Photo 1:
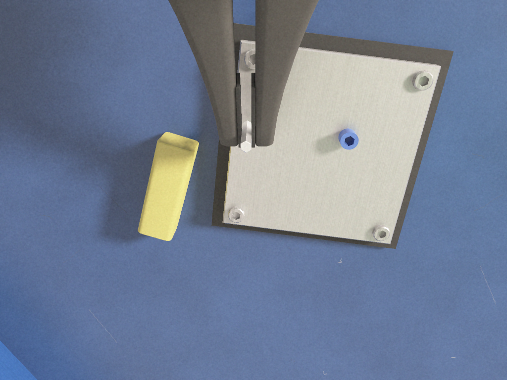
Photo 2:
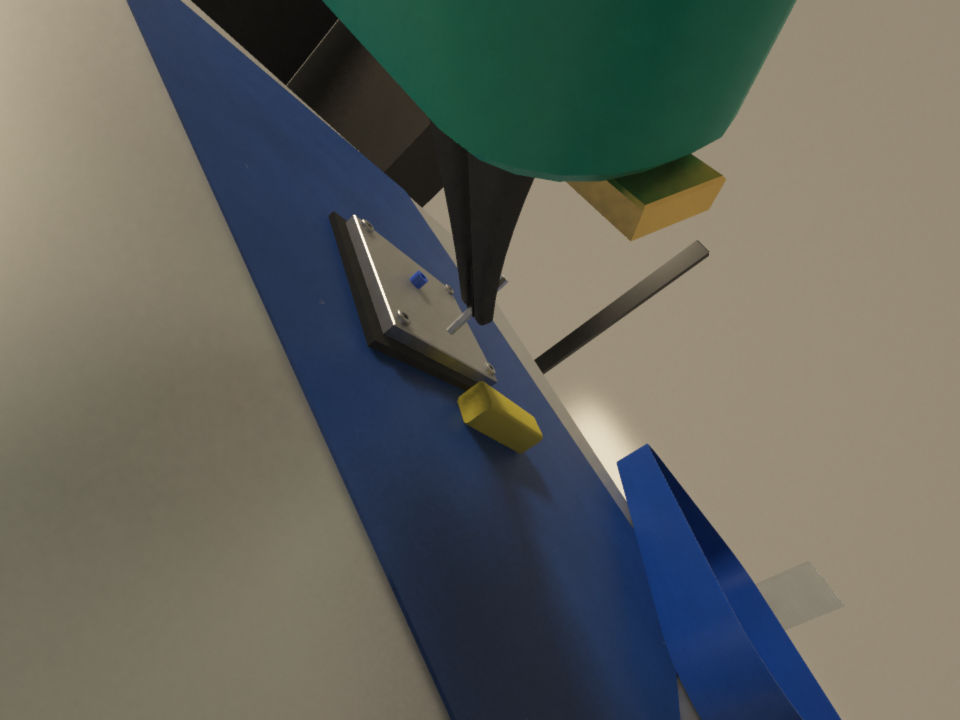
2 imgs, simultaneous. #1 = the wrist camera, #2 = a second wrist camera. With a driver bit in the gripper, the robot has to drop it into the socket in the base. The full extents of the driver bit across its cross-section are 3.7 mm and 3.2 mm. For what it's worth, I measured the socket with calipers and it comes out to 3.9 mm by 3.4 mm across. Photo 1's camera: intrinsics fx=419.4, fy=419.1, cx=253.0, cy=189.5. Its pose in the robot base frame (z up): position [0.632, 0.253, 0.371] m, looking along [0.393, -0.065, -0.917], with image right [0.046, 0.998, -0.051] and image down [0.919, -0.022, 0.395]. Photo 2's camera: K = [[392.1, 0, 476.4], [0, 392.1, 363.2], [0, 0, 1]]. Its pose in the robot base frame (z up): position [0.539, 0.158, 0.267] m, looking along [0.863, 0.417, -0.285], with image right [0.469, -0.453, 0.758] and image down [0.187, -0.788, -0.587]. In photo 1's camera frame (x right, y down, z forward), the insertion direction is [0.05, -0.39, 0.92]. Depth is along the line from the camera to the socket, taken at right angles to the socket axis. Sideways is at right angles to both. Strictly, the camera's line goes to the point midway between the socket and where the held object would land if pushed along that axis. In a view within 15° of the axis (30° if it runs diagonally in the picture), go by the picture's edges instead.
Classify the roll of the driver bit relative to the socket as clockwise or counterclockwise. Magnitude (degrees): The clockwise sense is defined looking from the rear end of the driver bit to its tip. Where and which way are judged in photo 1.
counterclockwise, 7°
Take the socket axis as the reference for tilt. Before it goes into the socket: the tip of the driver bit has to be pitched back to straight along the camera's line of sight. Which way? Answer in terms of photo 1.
Toward the lens
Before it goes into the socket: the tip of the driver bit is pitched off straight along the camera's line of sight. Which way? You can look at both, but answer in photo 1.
Away from the lens
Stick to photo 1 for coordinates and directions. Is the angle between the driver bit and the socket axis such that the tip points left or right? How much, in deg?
left, 3°
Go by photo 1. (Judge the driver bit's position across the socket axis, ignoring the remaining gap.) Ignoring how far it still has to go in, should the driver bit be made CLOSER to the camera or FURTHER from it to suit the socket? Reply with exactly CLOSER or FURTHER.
FURTHER
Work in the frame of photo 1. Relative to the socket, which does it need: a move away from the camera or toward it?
away
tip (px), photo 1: (247, 125)
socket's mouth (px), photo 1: (349, 141)
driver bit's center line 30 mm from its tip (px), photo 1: (245, 145)
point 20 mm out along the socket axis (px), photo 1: (359, 158)
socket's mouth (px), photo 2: (423, 276)
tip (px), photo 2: (449, 332)
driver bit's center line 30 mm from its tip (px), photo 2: (502, 281)
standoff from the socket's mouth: 0.3 mm
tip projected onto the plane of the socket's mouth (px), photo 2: (448, 332)
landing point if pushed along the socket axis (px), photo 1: (247, 125)
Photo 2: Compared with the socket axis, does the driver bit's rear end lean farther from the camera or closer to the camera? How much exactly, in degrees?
0°
